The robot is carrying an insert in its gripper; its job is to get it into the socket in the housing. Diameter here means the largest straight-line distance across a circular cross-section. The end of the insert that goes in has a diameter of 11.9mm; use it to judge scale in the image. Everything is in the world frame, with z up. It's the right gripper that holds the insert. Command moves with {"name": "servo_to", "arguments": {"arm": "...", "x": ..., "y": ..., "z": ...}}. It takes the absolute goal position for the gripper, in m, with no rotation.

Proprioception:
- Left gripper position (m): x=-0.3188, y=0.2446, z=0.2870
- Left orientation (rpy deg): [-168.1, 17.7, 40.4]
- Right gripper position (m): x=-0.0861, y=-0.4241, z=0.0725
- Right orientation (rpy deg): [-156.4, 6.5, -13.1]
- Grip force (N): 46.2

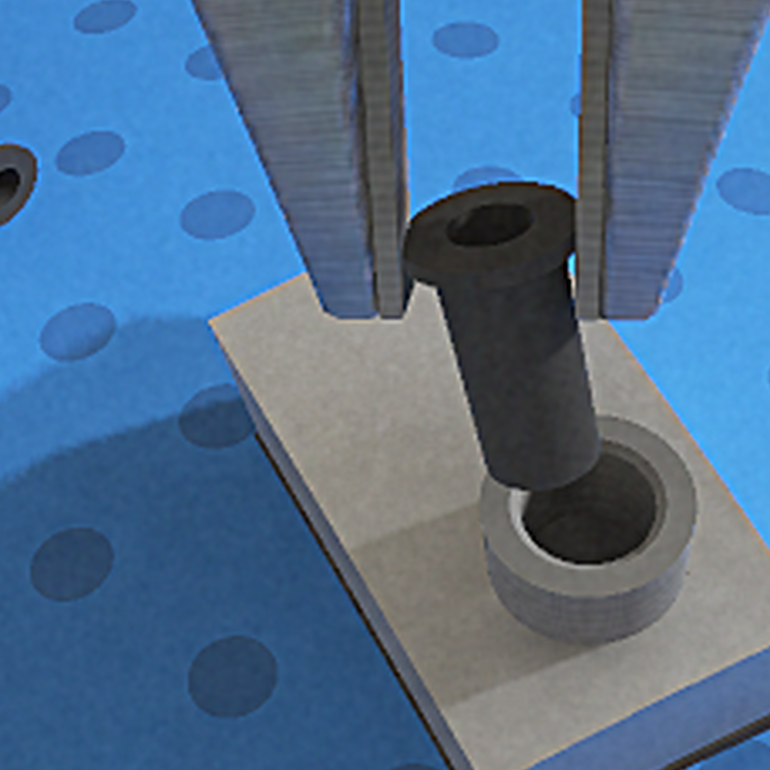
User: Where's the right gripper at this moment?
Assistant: x=-0.0861, y=-0.4241, z=0.0725

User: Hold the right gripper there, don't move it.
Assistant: {"name": "servo_to", "arguments": {"arm": "right", "x": -0.0861, "y": -0.4241, "z": 0.0725}}
